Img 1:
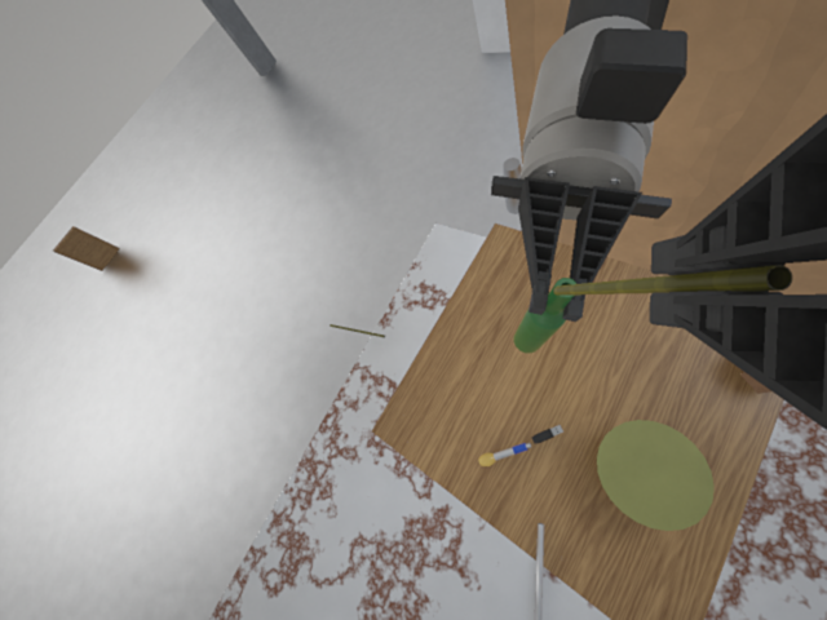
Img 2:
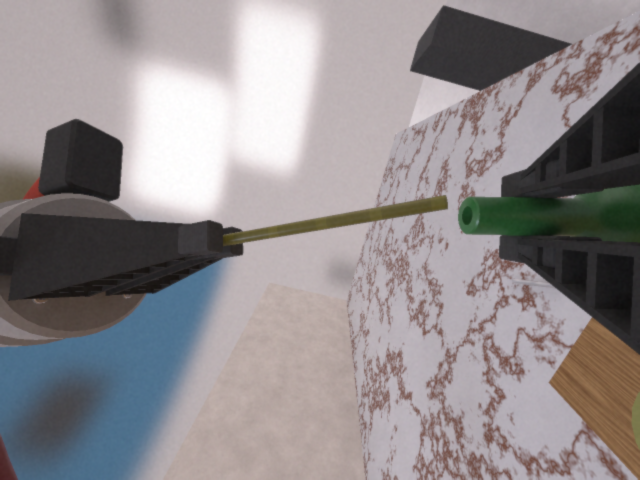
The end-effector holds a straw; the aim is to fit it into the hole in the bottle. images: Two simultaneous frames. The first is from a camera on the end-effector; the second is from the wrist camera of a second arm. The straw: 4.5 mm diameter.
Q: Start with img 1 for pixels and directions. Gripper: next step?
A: Tilt the straw's tail end 5° left and 20° up in the image, pivoting on its leading end. Shift the straw 5 mm right and 3 mm up in the image. Then guide it straight in.
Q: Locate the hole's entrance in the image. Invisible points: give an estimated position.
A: (566, 287)
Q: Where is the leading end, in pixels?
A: (558, 290)
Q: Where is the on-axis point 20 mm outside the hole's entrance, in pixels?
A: (578, 271)
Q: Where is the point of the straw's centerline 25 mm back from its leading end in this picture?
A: (579, 289)
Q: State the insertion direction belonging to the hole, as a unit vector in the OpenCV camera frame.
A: [0.13, 0.31, 0.94]
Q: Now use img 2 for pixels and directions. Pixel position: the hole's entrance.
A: (467, 215)
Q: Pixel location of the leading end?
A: (446, 202)
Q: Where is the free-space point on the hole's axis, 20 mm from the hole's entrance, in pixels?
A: (398, 214)
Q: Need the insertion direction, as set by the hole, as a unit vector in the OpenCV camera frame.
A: [1.00, 0.01, 0.02]
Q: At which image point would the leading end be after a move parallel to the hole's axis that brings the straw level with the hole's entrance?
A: (459, 202)
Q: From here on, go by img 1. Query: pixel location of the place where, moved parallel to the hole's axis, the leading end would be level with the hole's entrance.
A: (556, 293)
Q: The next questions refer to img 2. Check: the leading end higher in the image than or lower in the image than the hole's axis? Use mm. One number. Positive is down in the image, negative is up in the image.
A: -4
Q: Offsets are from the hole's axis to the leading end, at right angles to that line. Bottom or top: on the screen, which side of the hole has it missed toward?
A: top
